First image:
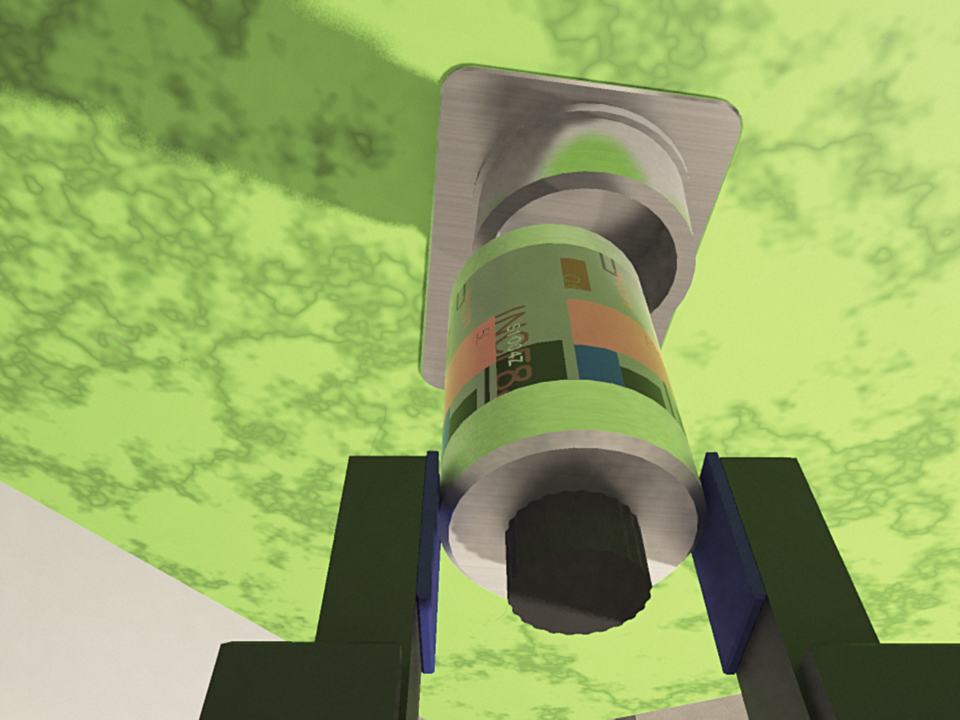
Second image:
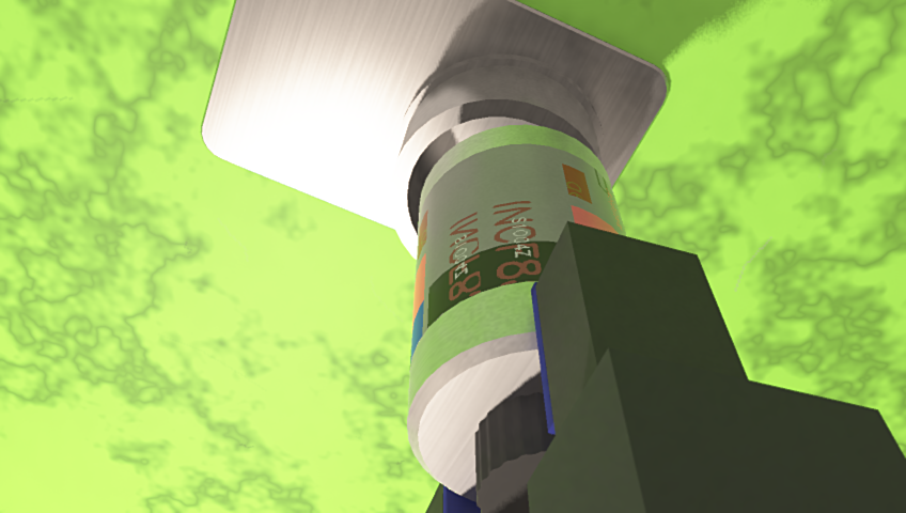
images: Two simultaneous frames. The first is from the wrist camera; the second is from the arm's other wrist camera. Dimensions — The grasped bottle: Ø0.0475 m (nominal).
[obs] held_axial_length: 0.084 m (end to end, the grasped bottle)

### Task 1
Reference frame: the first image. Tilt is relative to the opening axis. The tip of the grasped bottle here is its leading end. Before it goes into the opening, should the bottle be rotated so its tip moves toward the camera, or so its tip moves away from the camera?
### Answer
It should be rotated so its tip moves toward the camera.
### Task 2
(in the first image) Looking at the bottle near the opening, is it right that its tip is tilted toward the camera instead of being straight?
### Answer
No
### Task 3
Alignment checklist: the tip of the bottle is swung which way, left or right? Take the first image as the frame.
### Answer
left
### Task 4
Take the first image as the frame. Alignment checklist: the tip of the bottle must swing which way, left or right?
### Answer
right
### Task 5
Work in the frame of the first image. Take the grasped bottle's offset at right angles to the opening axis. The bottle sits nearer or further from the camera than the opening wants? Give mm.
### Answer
Nearer, 3 mm.
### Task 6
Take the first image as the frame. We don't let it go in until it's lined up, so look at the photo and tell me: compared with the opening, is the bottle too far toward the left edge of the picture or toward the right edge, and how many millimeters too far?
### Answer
Toward the left edge, 9 mm
